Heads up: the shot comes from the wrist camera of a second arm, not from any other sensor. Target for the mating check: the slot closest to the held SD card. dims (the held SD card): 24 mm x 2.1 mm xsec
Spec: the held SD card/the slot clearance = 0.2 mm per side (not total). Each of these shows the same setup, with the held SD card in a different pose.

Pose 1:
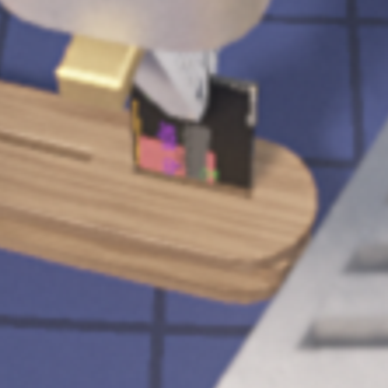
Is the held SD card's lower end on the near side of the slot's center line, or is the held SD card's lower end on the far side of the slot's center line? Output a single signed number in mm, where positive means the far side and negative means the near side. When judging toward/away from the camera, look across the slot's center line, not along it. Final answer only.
0.0
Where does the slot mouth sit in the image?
(193, 179)
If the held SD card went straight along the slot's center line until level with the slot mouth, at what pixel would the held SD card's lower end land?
(193, 179)
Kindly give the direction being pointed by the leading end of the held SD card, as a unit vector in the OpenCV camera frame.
[-0.05, 0.68, 0.73]

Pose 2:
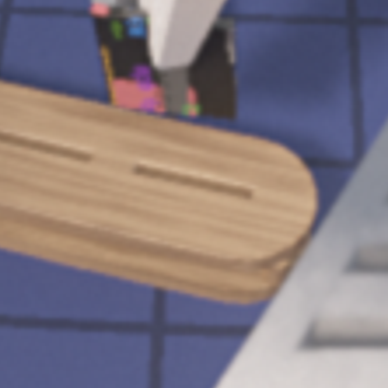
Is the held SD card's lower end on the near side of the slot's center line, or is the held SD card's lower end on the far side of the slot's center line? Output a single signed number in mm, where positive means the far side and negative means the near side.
1.2
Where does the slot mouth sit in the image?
(193, 179)
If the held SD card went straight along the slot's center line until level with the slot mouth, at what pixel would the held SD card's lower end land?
(175, 174)
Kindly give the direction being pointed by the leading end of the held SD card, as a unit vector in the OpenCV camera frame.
[-0.01, 0.56, 0.83]

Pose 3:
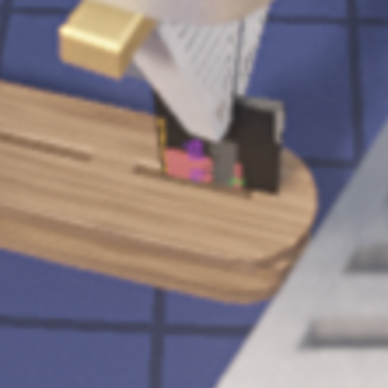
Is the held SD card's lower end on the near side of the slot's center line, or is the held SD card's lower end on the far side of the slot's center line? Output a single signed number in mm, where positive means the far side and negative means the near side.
-0.9
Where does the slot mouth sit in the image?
(193, 179)
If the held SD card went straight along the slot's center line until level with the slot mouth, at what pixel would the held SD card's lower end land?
(220, 183)
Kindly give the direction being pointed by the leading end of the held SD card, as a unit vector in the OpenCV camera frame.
[-0.02, 0.60, 0.80]

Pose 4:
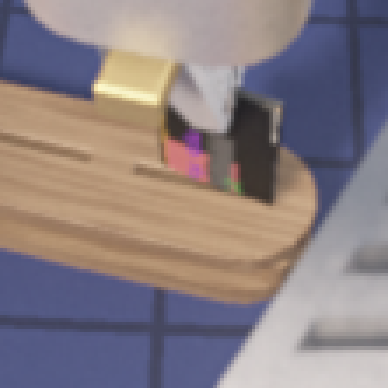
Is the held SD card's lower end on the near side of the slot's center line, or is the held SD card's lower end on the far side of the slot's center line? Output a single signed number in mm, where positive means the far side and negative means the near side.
-2.6
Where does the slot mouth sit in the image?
(193, 179)
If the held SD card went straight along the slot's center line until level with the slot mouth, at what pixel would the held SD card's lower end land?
(217, 190)
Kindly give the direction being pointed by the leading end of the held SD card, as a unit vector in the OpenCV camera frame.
[-0.04, 0.66, 0.75]

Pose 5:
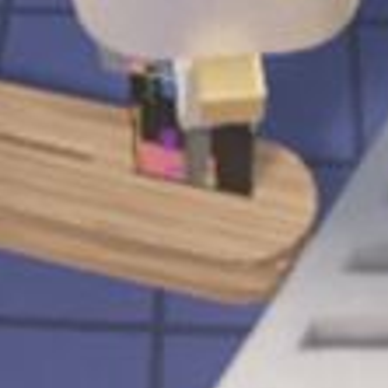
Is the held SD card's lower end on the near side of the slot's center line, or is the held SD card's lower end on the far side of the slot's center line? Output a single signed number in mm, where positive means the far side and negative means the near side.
-0.1
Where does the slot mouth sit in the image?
(193, 179)
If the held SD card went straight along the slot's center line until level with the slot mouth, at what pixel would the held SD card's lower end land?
(193, 179)
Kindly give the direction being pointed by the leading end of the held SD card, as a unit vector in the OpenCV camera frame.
[-0.05, 0.68, 0.73]

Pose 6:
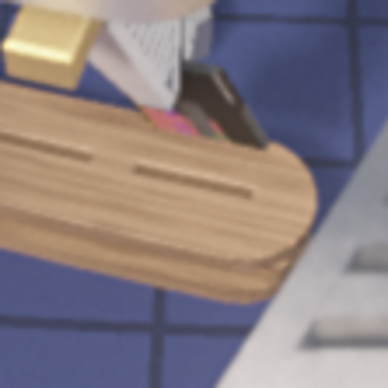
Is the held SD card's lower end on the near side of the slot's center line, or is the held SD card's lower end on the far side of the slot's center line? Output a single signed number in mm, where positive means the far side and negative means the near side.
-1.2
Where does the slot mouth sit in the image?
(193, 179)
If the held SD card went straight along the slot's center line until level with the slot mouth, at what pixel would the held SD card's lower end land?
(209, 184)
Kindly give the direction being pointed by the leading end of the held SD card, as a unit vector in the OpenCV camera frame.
[0.24, 0.49, 0.84]

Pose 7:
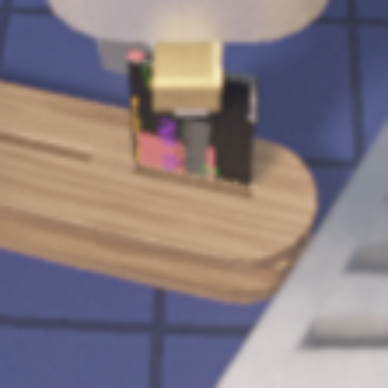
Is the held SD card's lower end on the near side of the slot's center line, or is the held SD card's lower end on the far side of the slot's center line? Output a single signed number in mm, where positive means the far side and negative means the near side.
-0.1
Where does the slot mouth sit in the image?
(193, 179)
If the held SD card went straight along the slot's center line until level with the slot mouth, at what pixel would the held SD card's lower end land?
(192, 179)
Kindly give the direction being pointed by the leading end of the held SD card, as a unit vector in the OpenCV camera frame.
[-0.05, 0.68, 0.73]

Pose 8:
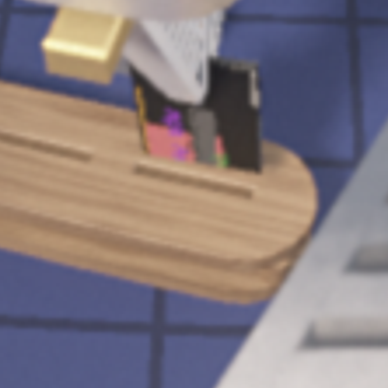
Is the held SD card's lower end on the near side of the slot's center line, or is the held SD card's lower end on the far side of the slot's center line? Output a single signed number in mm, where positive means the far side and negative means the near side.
0.4
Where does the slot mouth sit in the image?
(193, 179)
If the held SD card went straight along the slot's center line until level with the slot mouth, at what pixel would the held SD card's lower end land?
(203, 177)
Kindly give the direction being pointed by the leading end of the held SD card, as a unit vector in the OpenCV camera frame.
[0.02, 0.68, 0.73]
